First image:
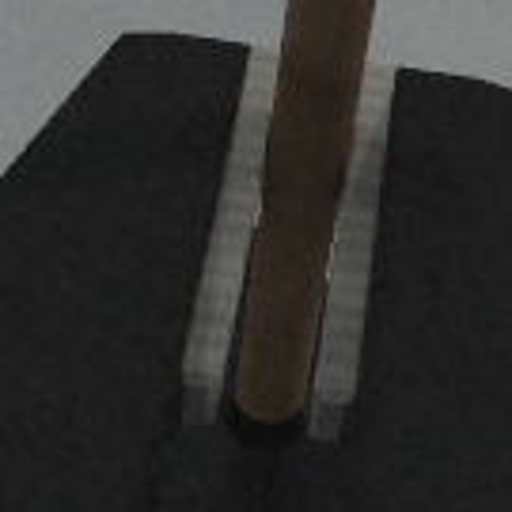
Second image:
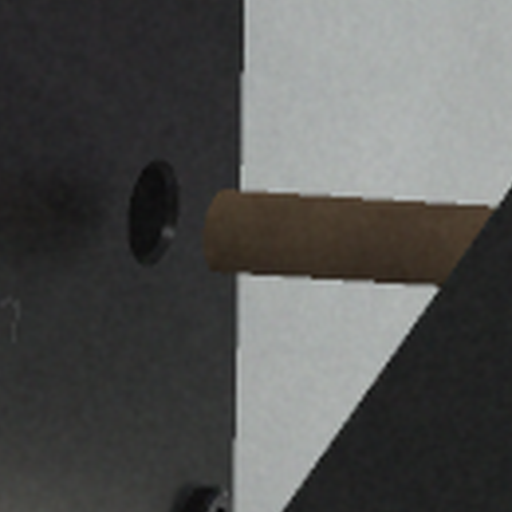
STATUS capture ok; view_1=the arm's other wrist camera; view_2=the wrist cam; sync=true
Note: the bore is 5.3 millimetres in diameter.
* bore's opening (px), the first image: (265, 412)
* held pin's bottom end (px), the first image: (270, 392)
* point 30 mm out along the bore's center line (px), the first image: (306, 148)
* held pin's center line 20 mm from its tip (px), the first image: (297, 218)
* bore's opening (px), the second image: (154, 212)
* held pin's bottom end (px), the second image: (221, 230)
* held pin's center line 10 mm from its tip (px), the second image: (392, 241)
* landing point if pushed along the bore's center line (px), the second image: (148, 226)
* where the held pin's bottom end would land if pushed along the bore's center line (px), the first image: (265, 424)
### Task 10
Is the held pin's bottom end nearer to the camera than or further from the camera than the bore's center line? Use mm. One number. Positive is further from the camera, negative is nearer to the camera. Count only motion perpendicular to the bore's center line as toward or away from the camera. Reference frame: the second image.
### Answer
-0.5
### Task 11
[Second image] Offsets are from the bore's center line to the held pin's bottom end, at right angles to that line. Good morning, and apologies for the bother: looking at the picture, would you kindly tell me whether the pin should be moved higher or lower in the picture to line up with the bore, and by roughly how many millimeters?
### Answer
Higher, by 0.8 mm
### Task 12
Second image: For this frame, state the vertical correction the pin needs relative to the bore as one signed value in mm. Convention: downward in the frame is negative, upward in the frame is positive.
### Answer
+0.8 mm
